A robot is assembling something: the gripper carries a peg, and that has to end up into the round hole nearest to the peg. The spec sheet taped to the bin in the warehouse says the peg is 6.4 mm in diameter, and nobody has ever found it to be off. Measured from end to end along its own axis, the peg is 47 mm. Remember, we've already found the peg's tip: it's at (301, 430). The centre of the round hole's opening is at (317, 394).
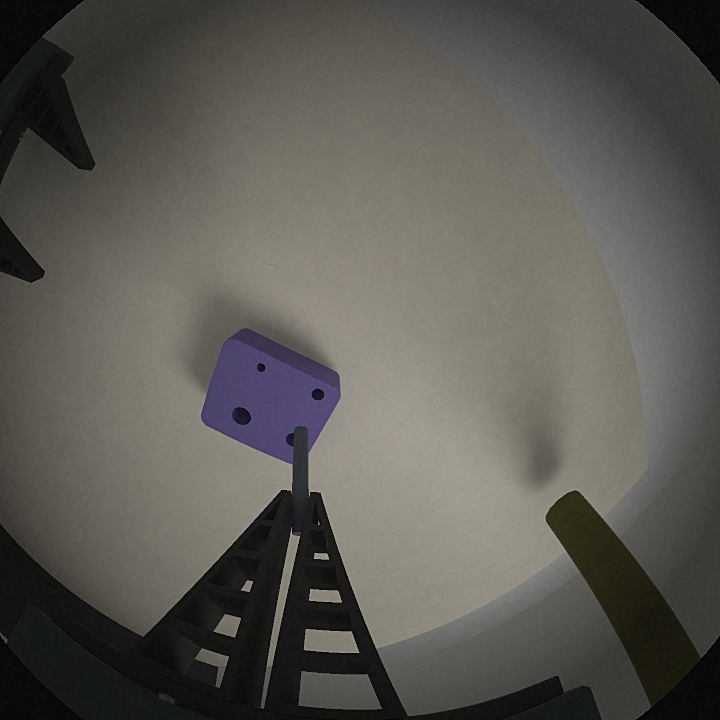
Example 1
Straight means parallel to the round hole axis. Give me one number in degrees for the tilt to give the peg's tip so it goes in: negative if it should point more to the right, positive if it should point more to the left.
-6°
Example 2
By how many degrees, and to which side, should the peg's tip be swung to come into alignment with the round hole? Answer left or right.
6 degrees, right
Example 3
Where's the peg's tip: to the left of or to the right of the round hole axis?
left
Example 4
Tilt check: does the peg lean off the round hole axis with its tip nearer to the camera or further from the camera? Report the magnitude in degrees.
nearer, 20°
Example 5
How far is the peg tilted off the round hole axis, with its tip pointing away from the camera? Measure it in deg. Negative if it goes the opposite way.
-20
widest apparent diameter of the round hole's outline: 13 px
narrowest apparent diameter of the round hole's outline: 12 px
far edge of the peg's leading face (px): (300, 434)
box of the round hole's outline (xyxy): [311, 388, 324, 400]
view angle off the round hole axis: 26°
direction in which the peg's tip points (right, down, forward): [-0.11, -0.64, 0.76]
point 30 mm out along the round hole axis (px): (314, 422)
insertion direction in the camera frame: [-0.08, -0.32, 0.94]
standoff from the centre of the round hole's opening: 38.9 mm
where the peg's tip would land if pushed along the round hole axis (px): (308, 392)
